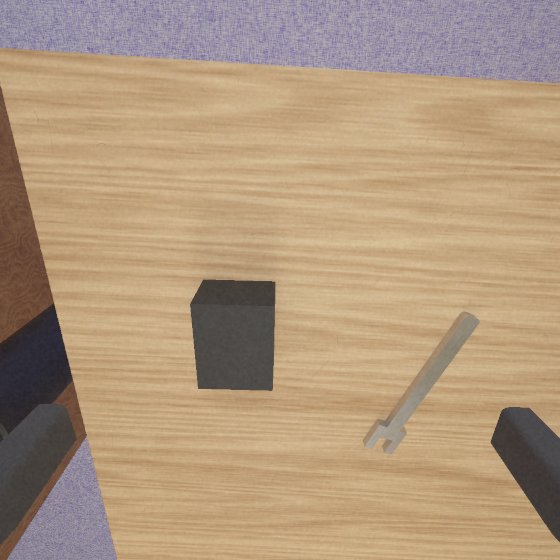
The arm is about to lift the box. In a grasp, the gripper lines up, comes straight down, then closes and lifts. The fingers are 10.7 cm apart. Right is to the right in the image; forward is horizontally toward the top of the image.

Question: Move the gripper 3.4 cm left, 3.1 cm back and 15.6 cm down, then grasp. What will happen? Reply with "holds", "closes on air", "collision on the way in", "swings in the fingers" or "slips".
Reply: closes on air

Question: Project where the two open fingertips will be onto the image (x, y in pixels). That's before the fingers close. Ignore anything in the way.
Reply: [161, 281] and [310, 282]

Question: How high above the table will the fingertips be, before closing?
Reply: 2.6 cm
